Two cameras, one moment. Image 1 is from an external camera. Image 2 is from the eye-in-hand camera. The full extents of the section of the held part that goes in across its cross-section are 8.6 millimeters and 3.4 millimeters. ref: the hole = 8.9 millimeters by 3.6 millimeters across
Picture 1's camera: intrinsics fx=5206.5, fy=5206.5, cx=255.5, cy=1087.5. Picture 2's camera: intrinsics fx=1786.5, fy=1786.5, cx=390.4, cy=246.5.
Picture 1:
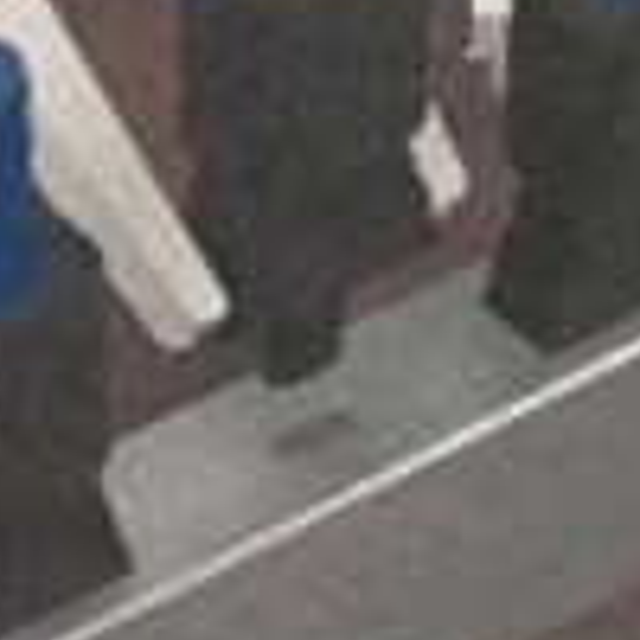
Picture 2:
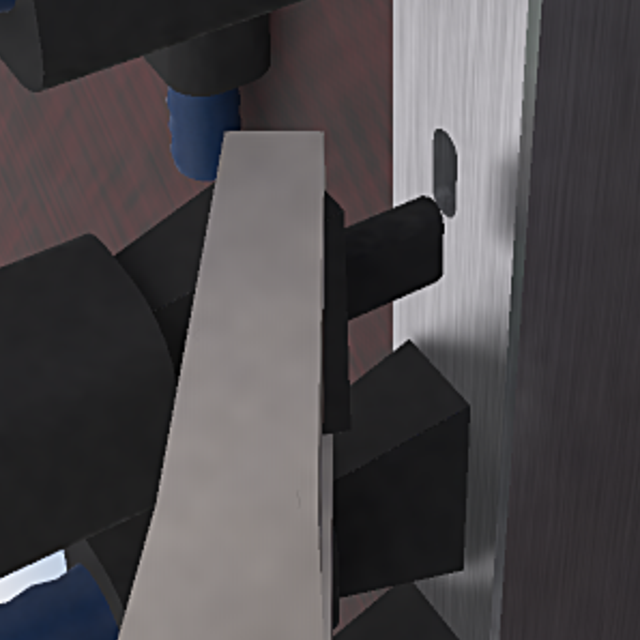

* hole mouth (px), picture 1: [312, 434]
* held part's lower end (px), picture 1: [301, 366]
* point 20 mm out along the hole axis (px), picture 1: [313, 257]
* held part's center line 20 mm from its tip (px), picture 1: [303, 187]
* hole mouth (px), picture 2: [444, 173]
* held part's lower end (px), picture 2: [432, 237]
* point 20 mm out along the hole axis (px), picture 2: [233, 259]
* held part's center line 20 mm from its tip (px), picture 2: [216, 330]
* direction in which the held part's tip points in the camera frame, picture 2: [0.85, -0.36, 0.39]
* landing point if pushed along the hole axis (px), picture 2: [472, 221]
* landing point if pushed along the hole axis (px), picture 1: [301, 400]
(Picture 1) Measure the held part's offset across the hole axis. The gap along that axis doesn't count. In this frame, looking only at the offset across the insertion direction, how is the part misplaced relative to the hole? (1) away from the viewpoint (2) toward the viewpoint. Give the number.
1
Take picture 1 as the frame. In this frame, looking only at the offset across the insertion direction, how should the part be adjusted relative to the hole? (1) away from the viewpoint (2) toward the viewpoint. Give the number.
2
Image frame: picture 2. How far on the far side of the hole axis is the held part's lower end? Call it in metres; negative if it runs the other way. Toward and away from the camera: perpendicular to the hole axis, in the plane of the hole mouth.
-0.0015
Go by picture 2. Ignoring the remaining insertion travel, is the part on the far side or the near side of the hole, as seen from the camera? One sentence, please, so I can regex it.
It is on the near side.
